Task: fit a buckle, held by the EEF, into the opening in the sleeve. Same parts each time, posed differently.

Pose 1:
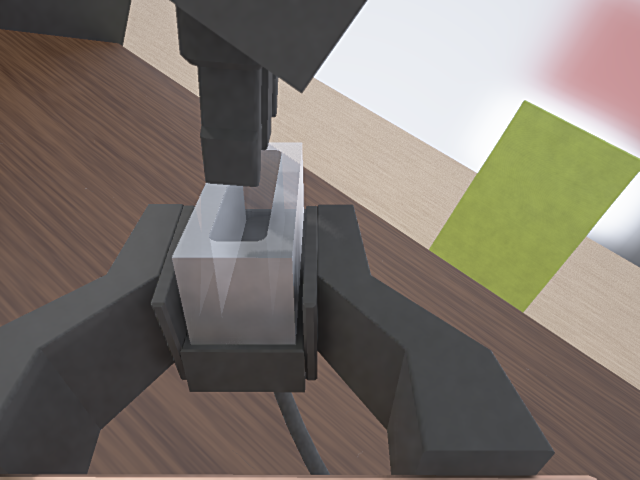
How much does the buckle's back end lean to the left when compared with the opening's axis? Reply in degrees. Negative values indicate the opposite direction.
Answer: -4.2
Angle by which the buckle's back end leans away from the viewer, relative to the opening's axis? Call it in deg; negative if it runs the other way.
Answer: -2.4
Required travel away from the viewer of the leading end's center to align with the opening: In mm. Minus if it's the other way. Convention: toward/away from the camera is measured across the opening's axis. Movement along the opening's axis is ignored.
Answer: 2.3
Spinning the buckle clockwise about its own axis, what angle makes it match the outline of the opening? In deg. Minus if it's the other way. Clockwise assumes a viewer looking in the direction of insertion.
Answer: -0.5
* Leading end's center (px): [246, 141]

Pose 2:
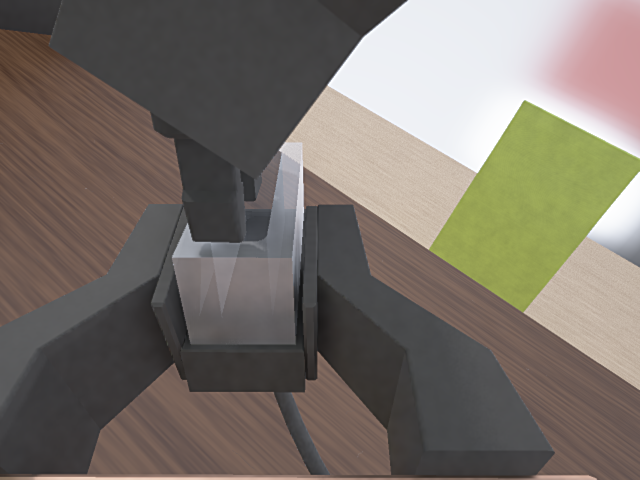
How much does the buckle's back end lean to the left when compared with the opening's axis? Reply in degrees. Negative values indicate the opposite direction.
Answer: 0.0
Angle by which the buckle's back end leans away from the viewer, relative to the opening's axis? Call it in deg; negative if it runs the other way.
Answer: 0.0
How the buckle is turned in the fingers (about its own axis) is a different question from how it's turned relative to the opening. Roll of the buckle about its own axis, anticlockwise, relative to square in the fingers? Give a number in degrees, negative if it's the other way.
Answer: 0.0
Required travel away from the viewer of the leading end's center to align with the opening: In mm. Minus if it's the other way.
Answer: 5.0
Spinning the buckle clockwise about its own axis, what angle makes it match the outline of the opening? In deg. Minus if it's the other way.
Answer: -2.5
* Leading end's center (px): [237, 192]

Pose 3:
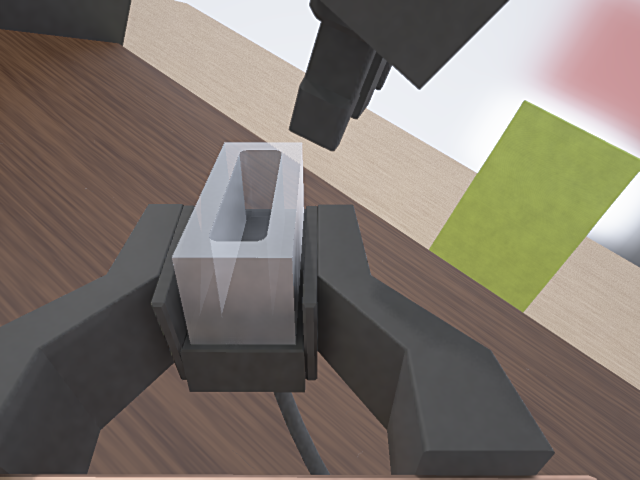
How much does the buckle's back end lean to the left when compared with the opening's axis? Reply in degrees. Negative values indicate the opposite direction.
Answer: -16.7
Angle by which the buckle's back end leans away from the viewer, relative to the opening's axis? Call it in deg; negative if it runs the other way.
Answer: -11.0
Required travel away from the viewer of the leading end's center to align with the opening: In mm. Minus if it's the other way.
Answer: -1.5
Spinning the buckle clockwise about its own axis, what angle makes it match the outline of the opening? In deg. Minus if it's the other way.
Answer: -19.4
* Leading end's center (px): [342, 104]

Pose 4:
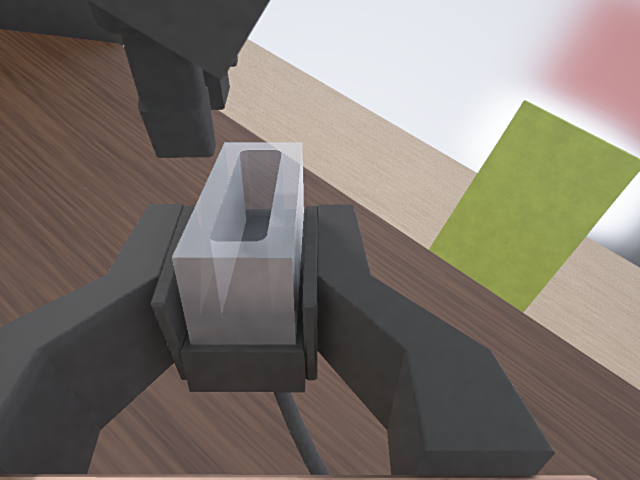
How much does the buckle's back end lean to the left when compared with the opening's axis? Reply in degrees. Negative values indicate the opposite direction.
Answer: 2.3
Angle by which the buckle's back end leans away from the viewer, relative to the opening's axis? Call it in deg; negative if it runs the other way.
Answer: -10.6
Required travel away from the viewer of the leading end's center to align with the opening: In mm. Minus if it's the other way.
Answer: 3.7
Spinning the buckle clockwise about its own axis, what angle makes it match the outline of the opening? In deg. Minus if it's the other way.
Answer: 1.1
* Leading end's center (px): [203, 100]

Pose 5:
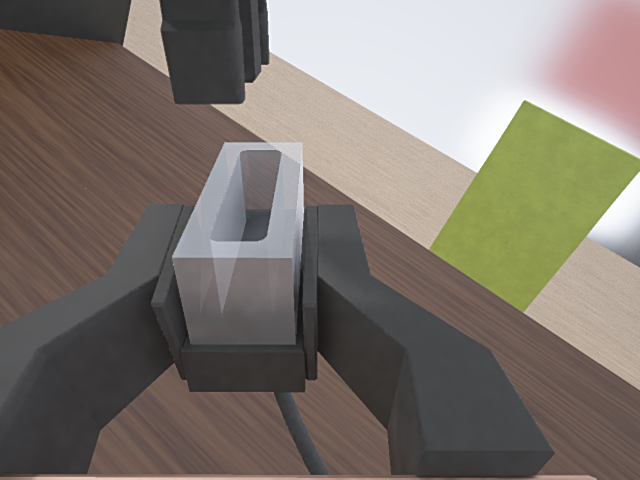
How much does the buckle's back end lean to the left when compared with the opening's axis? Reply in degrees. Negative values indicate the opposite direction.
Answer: -0.7
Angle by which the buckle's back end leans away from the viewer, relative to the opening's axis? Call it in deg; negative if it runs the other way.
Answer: 4.3
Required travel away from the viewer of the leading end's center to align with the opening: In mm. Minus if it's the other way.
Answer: 10.4
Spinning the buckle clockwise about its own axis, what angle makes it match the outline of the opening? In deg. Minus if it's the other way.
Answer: -0.3
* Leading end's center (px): [231, 78]

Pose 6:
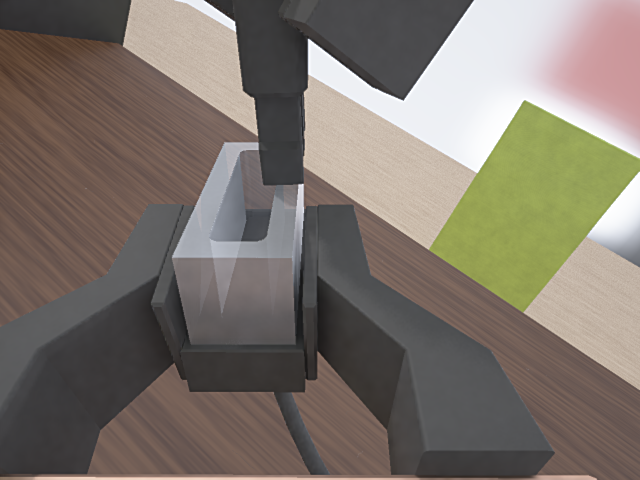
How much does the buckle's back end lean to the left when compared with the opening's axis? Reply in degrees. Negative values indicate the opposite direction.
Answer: 1.5
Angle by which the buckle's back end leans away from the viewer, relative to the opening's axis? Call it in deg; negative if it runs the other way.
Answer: 0.3
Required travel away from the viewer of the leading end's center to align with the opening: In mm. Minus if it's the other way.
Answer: -15.0
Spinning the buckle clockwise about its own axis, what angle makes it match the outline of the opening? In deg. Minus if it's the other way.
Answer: 1.1
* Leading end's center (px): [286, 152]

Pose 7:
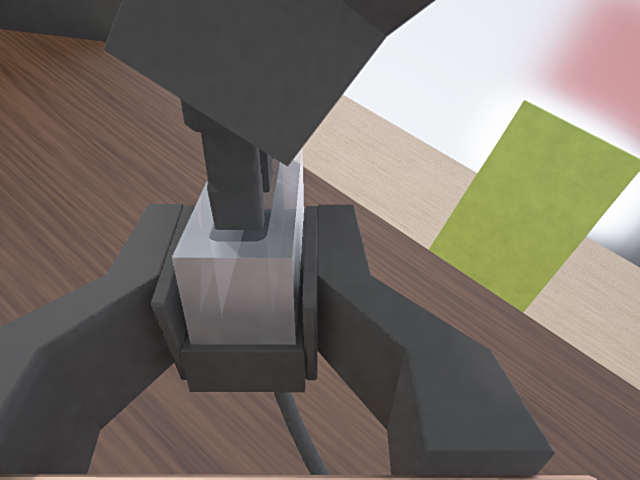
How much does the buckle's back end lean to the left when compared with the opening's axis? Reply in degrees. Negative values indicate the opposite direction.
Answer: 0.0
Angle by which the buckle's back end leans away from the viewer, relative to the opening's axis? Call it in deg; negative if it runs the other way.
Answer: 0.0
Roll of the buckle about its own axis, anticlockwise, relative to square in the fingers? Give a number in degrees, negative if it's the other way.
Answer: 0.0
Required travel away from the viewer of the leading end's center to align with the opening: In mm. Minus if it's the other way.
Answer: 0.0
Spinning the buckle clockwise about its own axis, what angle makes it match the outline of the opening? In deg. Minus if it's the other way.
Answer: 0.0
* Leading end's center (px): [250, 185]

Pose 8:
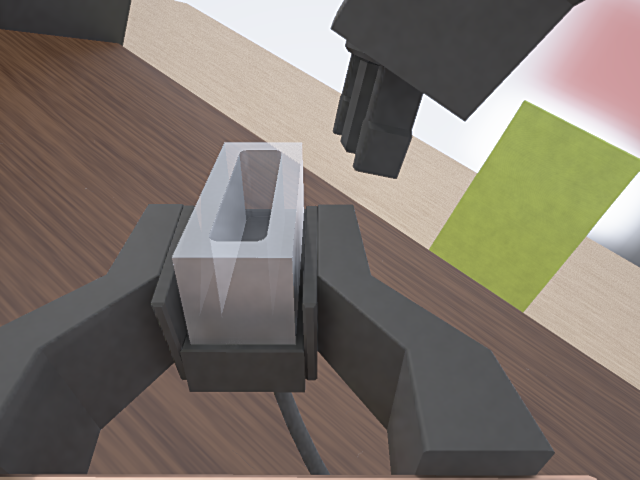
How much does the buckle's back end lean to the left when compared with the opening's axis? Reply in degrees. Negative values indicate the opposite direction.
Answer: -13.3
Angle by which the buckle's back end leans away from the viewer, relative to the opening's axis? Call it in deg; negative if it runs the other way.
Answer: 9.0
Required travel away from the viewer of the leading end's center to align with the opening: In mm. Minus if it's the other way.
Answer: -9.2
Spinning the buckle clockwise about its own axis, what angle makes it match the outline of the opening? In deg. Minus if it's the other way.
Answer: 5.1
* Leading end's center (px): [360, 151]
